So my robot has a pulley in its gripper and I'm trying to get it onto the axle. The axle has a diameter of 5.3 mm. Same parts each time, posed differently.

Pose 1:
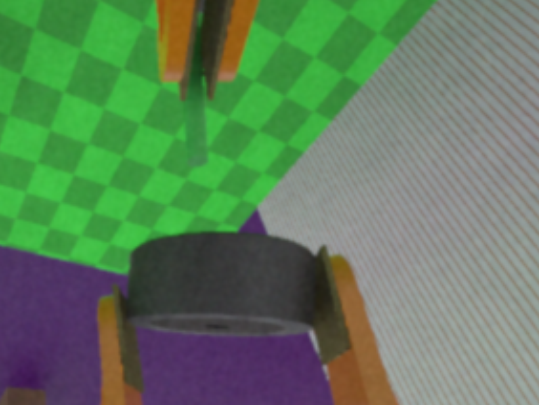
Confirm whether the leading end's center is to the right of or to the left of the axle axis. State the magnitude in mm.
Right, 3.8 mm
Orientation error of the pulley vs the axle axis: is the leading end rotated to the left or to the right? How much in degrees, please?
Right, 6°
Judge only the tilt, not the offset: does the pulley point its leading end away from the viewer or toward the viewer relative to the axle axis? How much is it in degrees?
Toward, 3°
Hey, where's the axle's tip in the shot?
(197, 161)
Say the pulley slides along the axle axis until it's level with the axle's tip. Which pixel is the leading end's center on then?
(213, 174)

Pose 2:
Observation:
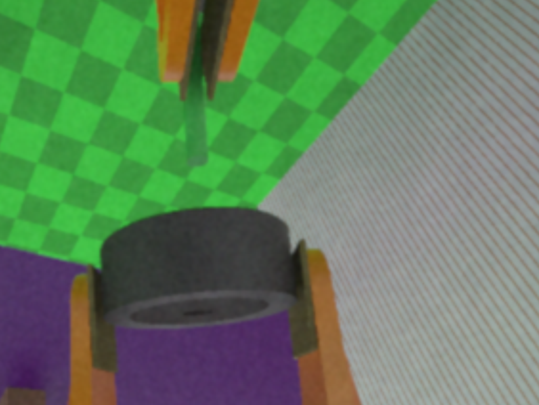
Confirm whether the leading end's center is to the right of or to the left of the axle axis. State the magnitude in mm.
Left, 2.5 mm
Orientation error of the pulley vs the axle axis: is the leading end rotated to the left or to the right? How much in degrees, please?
Left, 2°
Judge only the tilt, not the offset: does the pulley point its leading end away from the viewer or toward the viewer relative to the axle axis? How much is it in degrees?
Toward, 1°
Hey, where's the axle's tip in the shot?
(197, 161)
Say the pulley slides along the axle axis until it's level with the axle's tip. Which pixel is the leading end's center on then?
(187, 167)

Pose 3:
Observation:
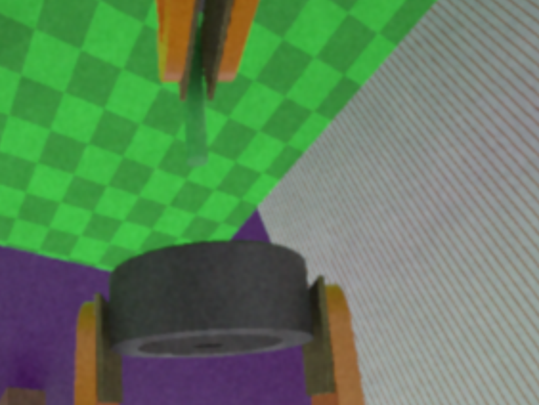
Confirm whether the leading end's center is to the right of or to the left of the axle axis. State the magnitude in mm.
0.0 mm
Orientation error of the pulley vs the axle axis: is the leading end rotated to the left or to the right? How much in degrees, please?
0°
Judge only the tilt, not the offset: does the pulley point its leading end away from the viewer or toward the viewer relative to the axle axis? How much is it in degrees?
0°
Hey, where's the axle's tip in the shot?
(197, 161)
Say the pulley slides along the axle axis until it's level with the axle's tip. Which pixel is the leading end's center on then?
(197, 161)

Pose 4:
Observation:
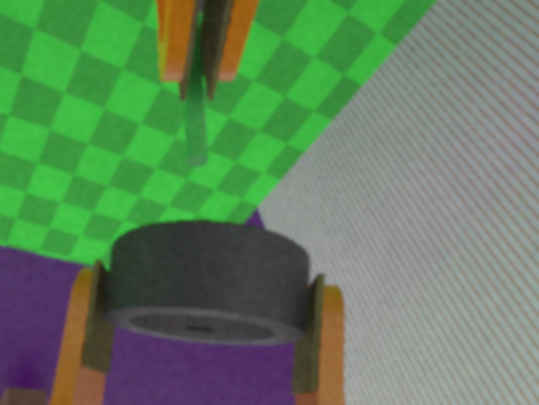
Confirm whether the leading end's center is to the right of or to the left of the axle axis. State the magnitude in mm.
Right, 1.1 mm
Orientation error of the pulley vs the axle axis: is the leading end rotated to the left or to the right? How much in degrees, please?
Right, 9°
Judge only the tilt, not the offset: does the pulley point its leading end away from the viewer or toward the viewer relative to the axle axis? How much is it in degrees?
0°
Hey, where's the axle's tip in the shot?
(197, 161)
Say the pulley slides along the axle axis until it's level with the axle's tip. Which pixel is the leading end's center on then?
(201, 158)

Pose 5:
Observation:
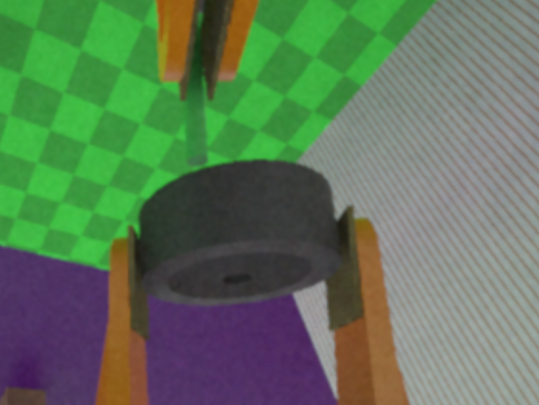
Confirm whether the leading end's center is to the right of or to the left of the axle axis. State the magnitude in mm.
Right, 7.1 mm
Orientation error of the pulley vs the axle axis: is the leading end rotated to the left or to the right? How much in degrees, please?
Left, 1°
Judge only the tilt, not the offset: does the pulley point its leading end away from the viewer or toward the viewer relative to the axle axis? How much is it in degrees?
Away, 3°
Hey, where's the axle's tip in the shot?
(197, 161)
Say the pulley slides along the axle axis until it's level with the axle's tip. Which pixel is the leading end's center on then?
(227, 162)

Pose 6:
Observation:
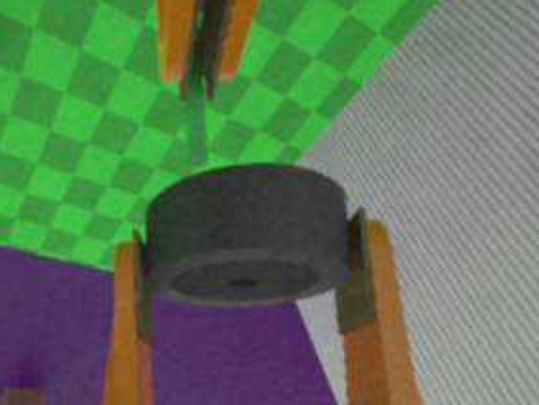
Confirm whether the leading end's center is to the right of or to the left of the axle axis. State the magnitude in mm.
Right, 9.3 mm
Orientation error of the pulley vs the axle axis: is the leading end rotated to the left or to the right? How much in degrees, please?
Right, 3°
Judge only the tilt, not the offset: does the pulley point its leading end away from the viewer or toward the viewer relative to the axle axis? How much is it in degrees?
Away, 2°
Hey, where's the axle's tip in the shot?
(197, 161)
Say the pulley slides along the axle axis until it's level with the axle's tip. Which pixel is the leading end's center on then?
(237, 155)

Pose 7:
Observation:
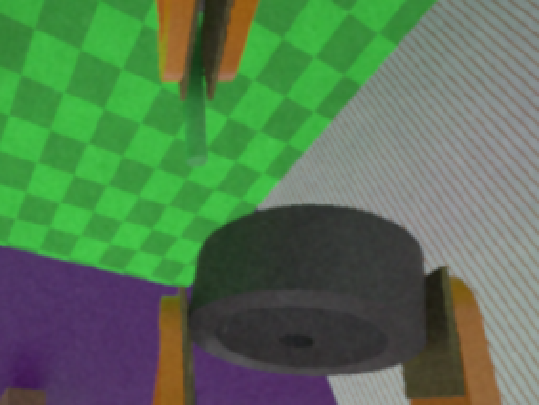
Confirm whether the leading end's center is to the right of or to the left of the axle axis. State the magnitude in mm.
Right, 20.9 mm
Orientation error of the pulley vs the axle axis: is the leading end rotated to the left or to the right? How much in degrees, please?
Right, 9°
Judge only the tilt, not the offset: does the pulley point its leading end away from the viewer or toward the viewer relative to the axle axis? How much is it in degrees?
Away, 14°
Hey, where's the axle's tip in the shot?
(197, 161)
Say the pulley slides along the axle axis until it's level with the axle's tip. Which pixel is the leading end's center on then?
(289, 137)

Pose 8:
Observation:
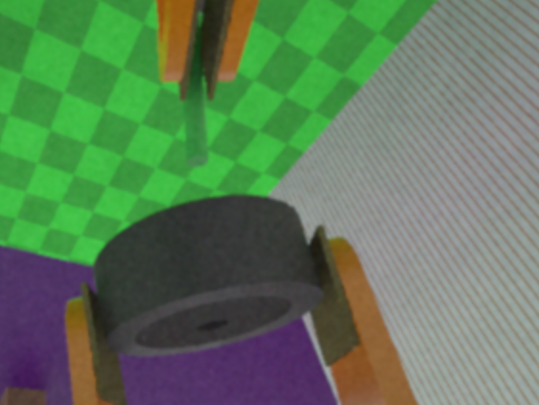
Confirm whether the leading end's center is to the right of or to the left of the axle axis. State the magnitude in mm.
Left, 2.0 mm
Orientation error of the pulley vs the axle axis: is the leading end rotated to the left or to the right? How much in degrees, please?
Left, 9°
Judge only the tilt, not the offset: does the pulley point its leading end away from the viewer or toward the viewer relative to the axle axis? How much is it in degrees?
Away, 5°
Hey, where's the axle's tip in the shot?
(197, 161)
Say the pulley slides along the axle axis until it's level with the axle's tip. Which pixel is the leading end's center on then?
(188, 143)
